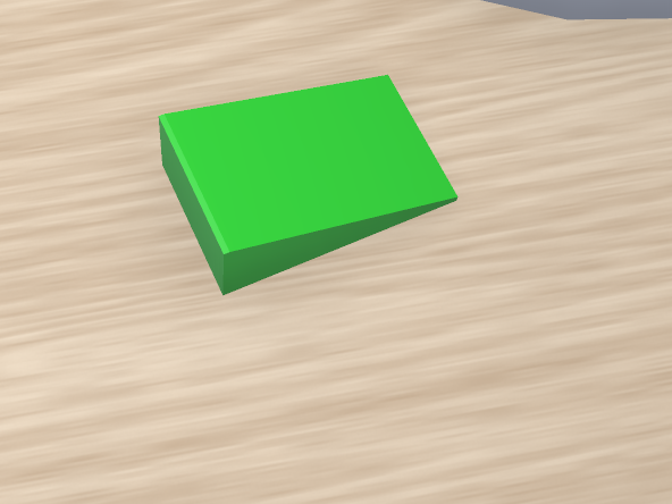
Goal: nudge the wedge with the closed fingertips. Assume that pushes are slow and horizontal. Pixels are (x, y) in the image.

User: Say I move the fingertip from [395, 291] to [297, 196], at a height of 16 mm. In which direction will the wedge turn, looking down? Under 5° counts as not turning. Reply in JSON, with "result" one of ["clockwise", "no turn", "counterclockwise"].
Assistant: {"result": "no turn"}
